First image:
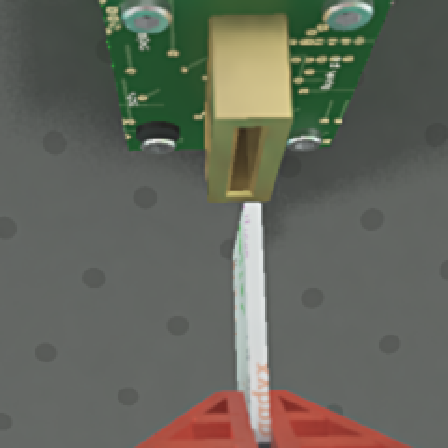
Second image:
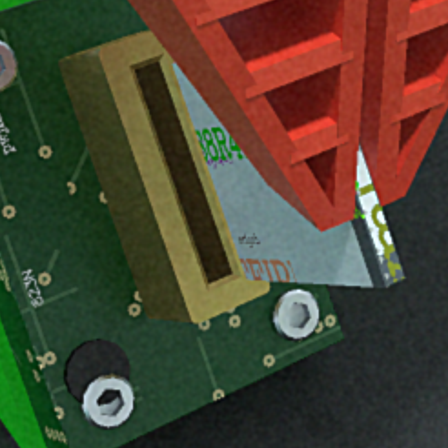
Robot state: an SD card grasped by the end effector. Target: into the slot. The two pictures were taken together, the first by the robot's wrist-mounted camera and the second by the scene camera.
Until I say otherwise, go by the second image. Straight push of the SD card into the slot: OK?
Yes. It's lined up and straight, so guide it straight in.
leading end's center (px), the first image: (245, 230)
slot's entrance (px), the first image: (244, 165)
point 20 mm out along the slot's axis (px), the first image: (250, 304)
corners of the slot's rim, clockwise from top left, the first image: (239, 129), (263, 128), (249, 194), (229, 195)
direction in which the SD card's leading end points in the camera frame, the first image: [-0.02, -0.98, 0.21]
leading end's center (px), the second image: (217, 168)
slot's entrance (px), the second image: (186, 172)
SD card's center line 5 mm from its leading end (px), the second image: (236, 167)
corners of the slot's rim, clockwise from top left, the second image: (136, 69), (161, 60), (235, 273), (210, 284)
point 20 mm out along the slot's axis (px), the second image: (260, 166)
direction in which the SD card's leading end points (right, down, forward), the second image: [-0.53, 0.10, 0.84]
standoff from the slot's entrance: 0.96 cm
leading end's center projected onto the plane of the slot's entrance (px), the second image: (183, 171)
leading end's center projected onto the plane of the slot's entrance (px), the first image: (243, 164)
